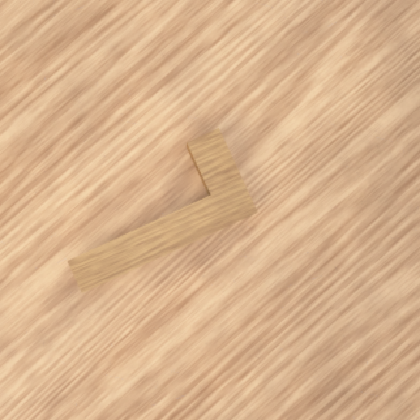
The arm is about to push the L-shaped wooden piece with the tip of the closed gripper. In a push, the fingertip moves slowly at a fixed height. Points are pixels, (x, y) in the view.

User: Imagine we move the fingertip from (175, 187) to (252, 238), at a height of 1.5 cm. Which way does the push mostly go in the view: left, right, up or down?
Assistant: right

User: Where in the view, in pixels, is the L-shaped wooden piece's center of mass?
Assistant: (174, 219)

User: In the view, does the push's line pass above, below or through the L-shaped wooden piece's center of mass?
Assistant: Above it

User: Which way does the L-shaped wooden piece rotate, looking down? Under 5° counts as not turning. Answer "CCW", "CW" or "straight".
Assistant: CW
